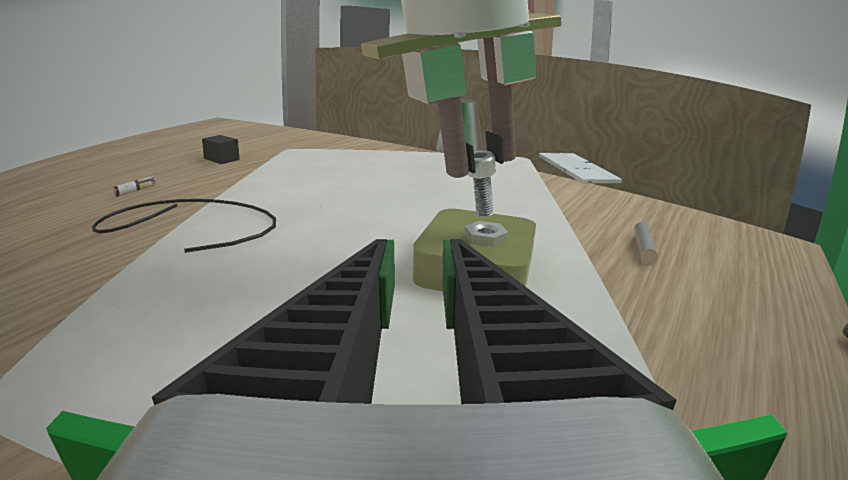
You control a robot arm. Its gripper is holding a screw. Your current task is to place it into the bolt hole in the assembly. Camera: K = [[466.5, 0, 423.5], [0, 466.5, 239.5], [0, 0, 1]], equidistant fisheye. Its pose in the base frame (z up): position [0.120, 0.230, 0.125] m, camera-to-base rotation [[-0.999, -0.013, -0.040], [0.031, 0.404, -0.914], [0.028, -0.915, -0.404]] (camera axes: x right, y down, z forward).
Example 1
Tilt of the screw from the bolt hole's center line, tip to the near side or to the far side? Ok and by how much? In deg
far side, 10 deg

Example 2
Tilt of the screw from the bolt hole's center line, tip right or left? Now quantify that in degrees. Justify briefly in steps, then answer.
Tip at (484, 213)
30 mm back along its center line: (480, 163)
If it were straight, that would be at (488, 160)
The difference has a component of 7.8 px left
At about 1.87 px/mm, that's 7.8 / 1.87 = 4.2 mm
Its rear end leans asin(4.2 / 30) = 8° that way, so its tip points right
So: right, 8 deg

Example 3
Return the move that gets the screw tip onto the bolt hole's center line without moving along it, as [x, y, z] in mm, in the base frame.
[-1.5, 0.5, 0.0]

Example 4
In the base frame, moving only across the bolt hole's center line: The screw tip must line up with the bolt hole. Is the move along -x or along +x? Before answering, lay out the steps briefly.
Move right ≈ 1.6 mm, along [-0.98, 0.18, 0.00]
Move to the far side ≈ -0.2 mm, along [-0.18, -0.98, 0.00]
x: 1.6 × -0.98 + -0.2 × -0.18 = -1.5 mm
So: -x

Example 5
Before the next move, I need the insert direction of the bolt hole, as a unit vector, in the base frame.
[0.00, 0.00, -1.00]

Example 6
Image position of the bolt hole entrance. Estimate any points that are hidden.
(486, 228)

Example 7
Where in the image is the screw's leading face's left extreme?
(476, 213)

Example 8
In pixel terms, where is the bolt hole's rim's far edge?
(486, 225)

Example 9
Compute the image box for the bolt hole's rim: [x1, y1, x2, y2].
[477, 225, 495, 232]

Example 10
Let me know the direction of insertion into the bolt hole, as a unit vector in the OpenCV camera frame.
[-0.03, 0.91, 0.40]

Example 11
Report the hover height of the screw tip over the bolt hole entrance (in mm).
9.4 mm

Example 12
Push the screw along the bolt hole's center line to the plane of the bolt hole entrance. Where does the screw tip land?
(483, 228)
